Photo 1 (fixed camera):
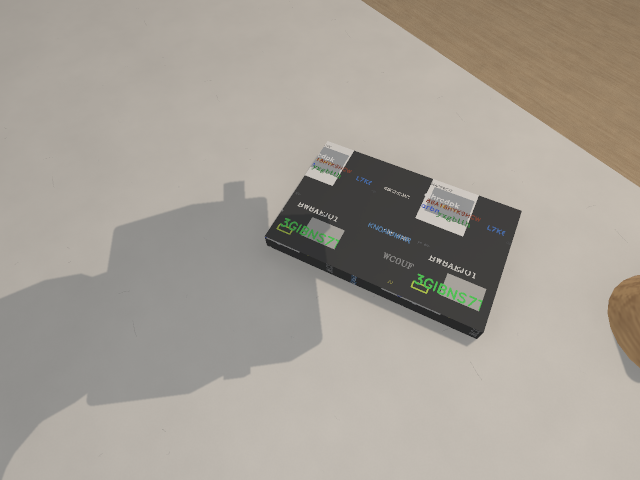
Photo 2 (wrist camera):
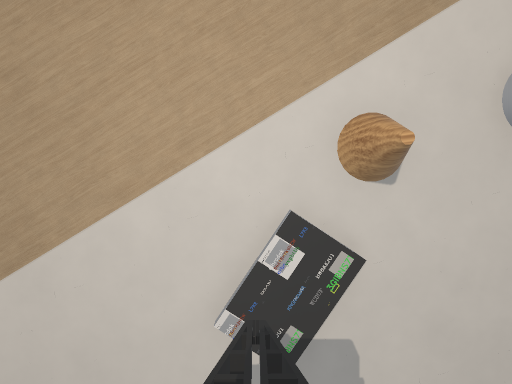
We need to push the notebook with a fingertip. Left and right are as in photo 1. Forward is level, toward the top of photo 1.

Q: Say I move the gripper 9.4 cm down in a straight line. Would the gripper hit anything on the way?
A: No.
